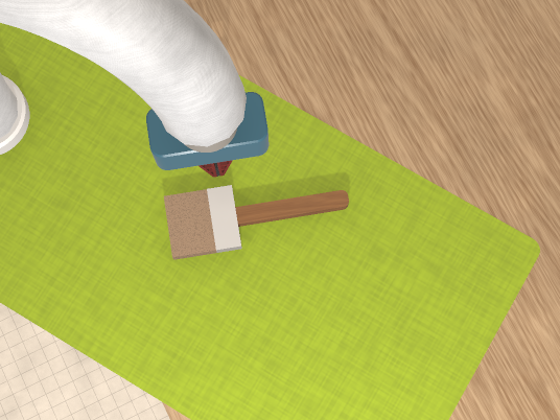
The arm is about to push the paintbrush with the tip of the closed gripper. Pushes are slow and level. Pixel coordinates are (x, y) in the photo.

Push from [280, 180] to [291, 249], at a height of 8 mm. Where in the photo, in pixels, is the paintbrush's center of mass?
[233, 217]

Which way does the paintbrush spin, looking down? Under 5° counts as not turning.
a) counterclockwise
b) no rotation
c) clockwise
c
